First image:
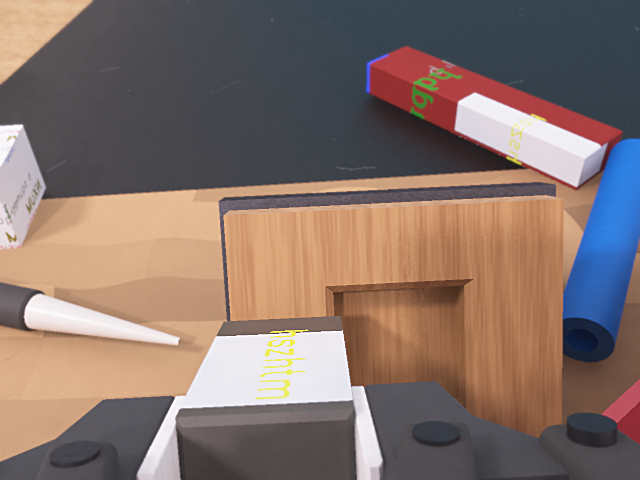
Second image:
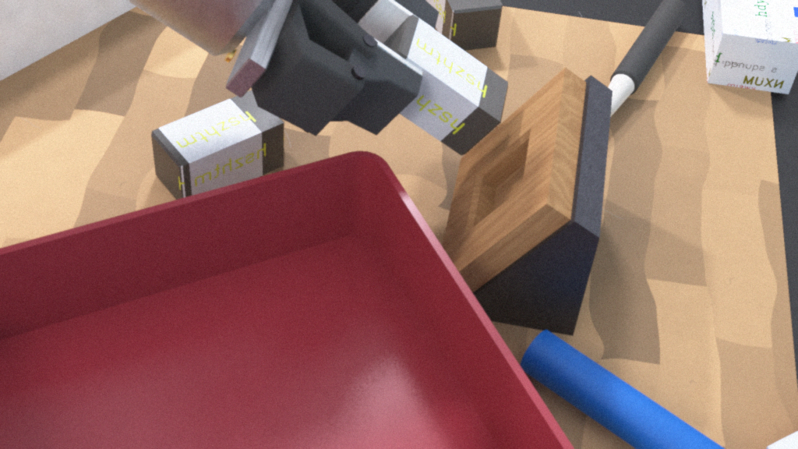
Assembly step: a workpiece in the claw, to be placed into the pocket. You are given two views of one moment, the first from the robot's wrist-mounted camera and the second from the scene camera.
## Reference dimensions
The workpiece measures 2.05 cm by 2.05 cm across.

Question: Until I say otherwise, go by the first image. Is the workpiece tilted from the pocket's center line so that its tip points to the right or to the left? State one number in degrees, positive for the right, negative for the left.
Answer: 1
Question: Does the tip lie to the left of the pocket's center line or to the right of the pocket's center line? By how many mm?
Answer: left, 22 mm
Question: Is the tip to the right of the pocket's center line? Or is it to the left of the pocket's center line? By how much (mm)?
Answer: left, 22 mm
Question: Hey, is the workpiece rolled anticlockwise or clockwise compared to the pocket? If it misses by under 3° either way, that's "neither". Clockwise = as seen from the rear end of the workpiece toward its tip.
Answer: neither
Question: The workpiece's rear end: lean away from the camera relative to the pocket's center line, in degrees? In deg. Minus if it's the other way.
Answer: 0
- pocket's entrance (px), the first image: [401, 354]
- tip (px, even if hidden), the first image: [285, 372]
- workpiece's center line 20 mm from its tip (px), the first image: [279, 420]
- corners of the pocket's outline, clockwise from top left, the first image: [333, 294], [466, 287], [467, 413], [339, 420]
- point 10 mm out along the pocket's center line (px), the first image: [410, 372]
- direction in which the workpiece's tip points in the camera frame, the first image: [-0.01, -0.15, 0.99]
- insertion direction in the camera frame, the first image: [-0.02, -0.15, 0.99]
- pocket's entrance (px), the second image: [497, 180]
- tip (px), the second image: [486, 120]
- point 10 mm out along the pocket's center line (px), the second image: [473, 164]
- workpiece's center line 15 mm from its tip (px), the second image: [451, 95]
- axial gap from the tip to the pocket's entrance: 9 mm
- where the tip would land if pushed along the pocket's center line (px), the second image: [507, 134]
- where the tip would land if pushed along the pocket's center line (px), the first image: [287, 356]
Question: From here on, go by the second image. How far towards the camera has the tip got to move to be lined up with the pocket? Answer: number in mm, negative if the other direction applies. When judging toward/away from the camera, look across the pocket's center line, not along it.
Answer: 17
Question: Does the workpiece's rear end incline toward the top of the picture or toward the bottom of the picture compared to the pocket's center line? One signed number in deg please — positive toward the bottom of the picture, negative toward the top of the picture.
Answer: 0
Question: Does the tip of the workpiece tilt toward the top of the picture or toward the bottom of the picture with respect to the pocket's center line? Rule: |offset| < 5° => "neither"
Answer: neither
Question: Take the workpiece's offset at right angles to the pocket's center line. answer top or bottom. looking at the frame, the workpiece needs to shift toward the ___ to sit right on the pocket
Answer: bottom
